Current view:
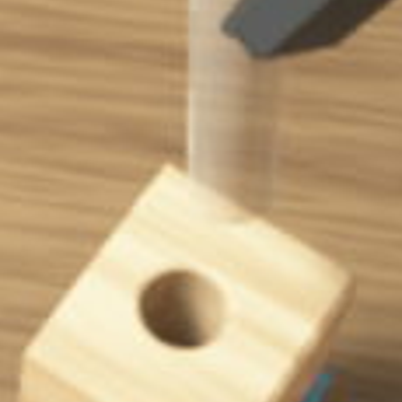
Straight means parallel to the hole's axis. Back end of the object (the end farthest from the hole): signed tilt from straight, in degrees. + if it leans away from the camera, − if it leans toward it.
7°
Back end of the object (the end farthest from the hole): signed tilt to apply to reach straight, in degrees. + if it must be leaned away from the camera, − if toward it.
-7°
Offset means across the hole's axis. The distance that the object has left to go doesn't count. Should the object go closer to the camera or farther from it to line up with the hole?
Closer
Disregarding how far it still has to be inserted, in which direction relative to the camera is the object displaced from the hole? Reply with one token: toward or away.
away
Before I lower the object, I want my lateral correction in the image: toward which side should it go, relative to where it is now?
The left.
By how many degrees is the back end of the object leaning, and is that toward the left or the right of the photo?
8°, toward the left.
